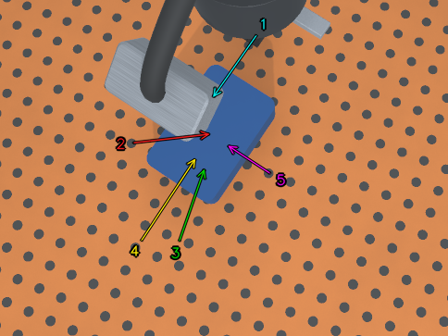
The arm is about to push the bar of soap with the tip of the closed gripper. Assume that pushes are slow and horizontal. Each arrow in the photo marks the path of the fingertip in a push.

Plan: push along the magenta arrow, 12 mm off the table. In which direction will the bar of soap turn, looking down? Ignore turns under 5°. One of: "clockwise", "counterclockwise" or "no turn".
no turn
